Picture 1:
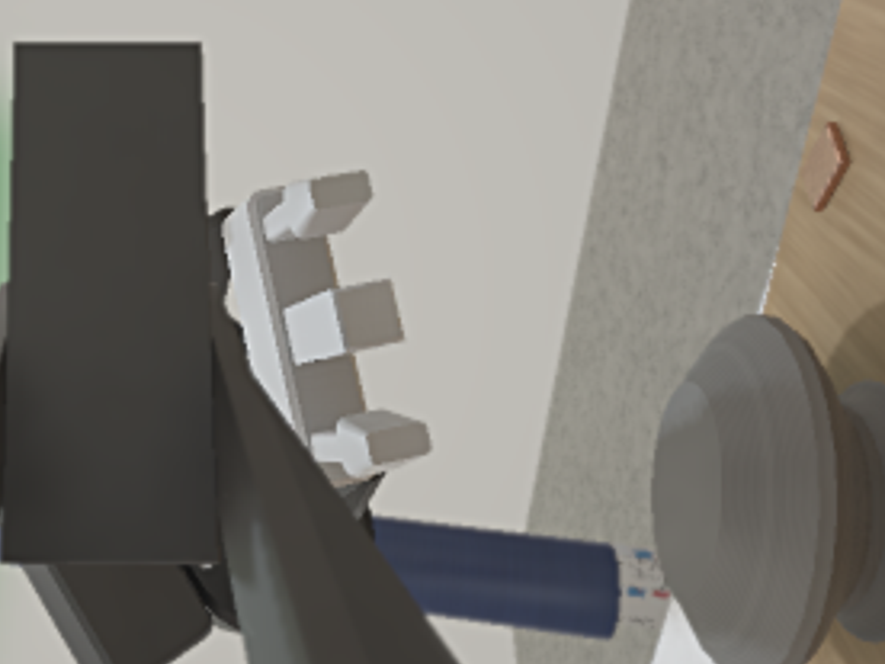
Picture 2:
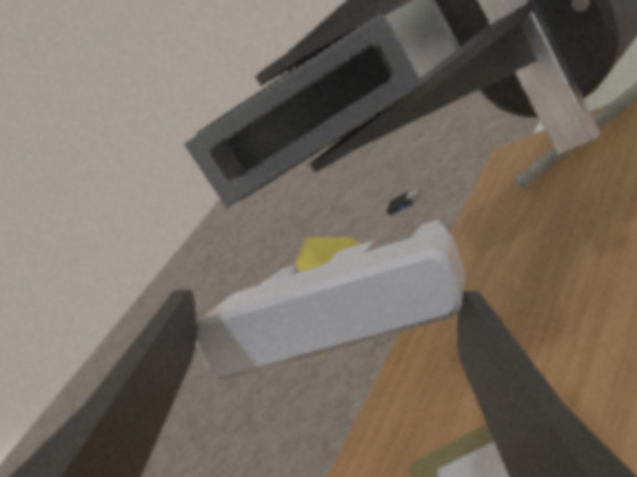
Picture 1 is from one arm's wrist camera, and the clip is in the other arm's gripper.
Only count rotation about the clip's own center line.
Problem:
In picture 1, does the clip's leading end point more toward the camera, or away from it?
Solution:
Toward
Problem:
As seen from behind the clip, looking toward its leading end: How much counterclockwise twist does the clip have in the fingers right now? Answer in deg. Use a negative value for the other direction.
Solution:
20.6
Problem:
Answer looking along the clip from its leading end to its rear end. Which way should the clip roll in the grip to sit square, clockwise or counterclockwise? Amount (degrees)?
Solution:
20.6° counterclockwise
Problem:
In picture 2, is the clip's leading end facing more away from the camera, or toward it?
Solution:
Away
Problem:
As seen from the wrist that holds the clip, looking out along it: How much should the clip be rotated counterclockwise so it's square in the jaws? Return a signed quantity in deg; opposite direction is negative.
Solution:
-20.6
